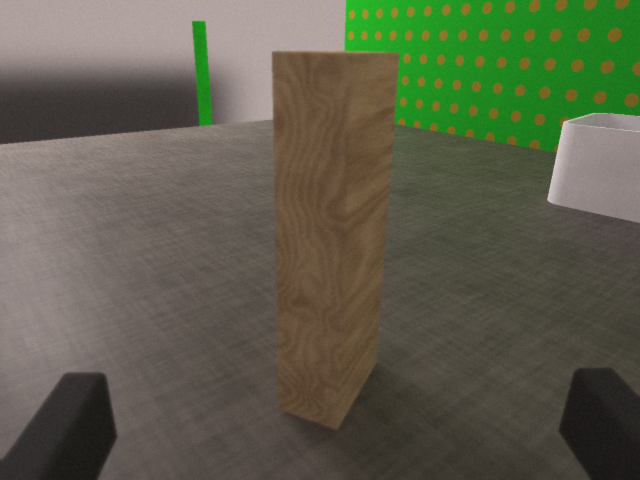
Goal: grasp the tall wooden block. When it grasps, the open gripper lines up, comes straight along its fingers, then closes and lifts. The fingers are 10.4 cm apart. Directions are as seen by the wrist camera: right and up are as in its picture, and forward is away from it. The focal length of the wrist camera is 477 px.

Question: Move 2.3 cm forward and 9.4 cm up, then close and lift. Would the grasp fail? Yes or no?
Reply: No

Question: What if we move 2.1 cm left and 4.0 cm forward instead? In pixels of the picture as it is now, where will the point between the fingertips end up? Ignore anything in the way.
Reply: (268, 359)
